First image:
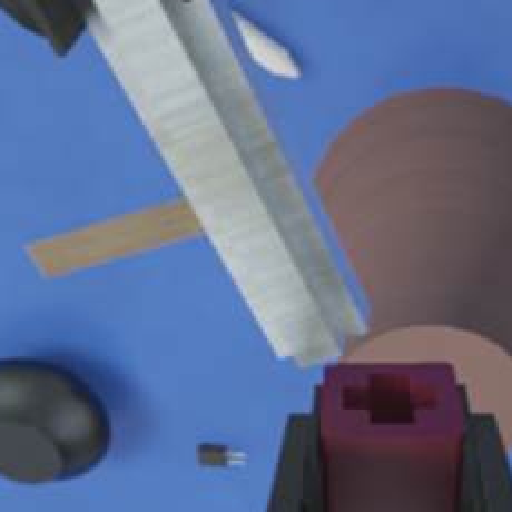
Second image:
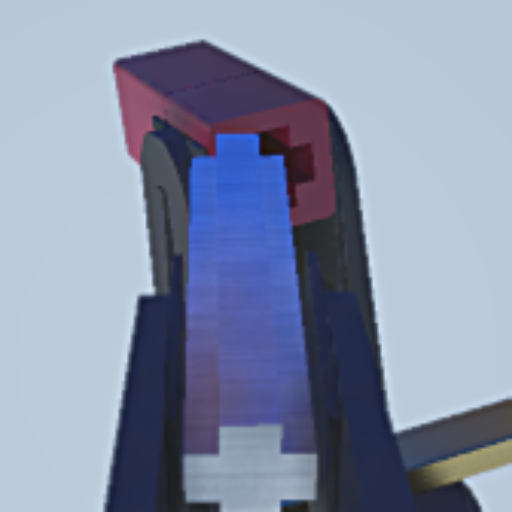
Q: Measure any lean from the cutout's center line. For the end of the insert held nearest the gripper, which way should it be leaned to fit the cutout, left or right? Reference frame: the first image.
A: right
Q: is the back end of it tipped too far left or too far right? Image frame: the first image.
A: left
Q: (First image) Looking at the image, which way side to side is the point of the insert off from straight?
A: Right
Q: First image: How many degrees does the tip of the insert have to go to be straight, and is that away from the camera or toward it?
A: 7°, toward the camera
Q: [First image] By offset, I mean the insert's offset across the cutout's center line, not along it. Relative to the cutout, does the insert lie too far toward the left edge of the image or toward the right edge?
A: It lies too far toward the left edge.
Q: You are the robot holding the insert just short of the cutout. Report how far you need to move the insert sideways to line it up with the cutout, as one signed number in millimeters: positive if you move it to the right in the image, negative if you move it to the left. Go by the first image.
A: +8.5 mm
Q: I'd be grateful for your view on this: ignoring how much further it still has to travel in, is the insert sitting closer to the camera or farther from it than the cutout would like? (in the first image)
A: farther
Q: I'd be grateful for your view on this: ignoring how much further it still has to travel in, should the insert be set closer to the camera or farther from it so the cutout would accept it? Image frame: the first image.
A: closer
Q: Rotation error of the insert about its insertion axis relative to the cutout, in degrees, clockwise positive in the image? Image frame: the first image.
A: +5
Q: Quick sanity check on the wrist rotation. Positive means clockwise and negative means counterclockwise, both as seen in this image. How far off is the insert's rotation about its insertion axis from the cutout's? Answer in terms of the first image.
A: 5°
